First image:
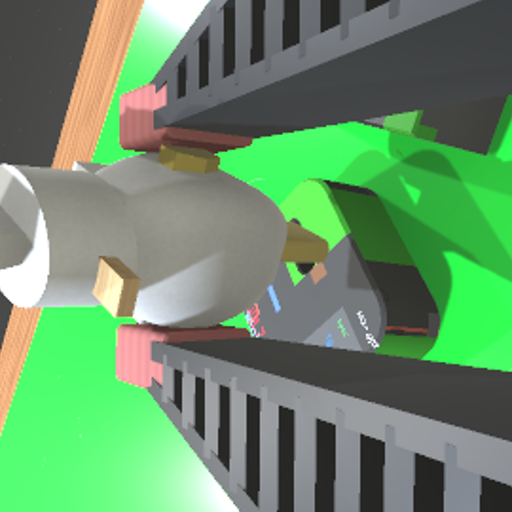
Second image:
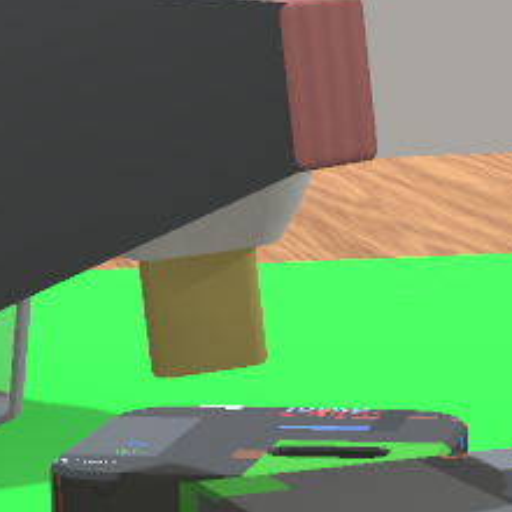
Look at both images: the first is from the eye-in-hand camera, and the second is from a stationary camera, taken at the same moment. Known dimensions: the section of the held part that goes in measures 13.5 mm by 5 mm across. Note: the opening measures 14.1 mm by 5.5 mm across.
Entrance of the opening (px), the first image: [298, 246]
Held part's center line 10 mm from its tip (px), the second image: [200, 282]
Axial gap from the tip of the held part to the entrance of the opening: 12.2 mm
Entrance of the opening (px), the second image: [328, 451]
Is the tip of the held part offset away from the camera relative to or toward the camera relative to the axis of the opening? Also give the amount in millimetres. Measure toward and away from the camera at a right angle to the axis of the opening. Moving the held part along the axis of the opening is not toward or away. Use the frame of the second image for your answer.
10.4 mm toward
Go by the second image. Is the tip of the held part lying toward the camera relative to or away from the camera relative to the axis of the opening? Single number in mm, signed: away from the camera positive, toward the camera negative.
-10.4
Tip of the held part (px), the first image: [307, 242]
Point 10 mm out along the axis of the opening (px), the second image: [326, 369]
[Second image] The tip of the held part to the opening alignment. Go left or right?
Right
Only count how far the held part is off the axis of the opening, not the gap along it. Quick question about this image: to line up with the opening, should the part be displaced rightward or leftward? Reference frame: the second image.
It should be displaced rightward.
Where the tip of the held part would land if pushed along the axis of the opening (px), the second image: [213, 474]
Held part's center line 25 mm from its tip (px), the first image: [207, 239]
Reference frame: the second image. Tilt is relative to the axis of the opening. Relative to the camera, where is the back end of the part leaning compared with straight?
Away from the camera
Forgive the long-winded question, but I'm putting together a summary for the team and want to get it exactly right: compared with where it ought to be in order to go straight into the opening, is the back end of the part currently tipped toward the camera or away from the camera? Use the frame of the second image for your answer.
Away
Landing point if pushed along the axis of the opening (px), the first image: [351, 248]
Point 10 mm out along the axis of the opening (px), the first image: [265, 241]
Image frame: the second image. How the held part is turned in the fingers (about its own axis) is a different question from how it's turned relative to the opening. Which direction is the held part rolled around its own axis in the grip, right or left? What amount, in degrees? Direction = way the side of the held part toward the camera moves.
22.4° left
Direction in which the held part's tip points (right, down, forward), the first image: [0.84, 0.02, 0.54]
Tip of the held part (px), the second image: [210, 369]
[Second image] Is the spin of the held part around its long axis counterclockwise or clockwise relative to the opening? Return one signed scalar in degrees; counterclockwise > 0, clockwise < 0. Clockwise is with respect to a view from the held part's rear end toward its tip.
30.7
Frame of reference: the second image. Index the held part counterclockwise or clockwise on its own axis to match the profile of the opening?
Clockwise
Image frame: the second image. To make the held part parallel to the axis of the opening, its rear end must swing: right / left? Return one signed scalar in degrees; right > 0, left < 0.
4.8
